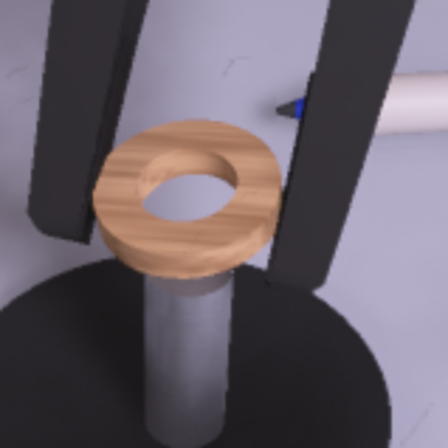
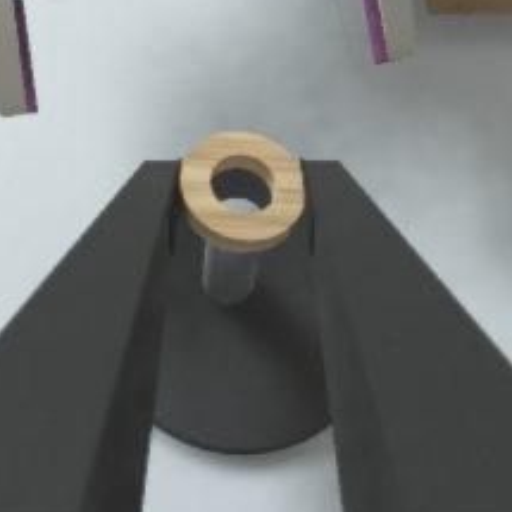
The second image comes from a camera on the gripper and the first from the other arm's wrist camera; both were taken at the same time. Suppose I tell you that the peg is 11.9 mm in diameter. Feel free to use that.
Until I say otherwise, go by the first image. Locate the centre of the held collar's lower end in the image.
(190, 209)
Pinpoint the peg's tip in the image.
(189, 266)
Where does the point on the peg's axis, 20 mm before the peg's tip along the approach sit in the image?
(192, 148)
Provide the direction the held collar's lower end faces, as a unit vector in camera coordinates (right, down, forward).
[0.13, 0.64, 0.76]
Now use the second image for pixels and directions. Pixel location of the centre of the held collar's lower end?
(239, 196)
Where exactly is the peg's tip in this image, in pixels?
(237, 225)
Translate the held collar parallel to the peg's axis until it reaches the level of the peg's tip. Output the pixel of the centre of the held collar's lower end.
(235, 219)
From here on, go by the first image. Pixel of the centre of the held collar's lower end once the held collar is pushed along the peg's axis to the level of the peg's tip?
(188, 272)
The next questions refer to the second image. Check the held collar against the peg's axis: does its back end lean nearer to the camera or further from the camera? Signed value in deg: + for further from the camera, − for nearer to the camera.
8
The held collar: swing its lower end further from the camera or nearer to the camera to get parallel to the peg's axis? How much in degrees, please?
further, 8 degrees
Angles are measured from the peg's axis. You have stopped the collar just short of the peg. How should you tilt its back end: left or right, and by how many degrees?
Left, 5°
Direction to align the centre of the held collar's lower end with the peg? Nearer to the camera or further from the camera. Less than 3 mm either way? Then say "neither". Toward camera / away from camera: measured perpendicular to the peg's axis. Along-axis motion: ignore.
neither
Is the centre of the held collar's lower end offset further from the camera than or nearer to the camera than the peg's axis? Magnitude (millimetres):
further, 1.1 mm
